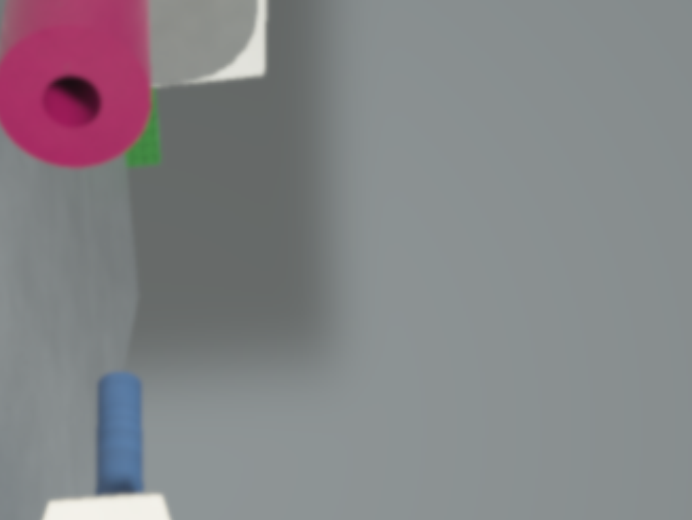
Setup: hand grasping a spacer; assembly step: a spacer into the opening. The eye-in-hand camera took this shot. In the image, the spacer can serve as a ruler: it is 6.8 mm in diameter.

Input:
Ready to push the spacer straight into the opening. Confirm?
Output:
No. Shift the spacer 7.5 mm to the left and 41.3 mm toward the viewer. Then push it straight in.
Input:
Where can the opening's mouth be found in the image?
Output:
(72, 102)
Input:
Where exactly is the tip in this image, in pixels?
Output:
(119, 385)
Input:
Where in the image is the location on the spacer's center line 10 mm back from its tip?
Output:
(119, 439)
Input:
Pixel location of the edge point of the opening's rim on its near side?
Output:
(71, 75)
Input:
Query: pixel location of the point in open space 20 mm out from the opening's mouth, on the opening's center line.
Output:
(64, 216)
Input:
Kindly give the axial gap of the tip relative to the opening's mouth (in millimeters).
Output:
10.9
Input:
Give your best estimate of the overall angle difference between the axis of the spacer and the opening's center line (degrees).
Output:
0
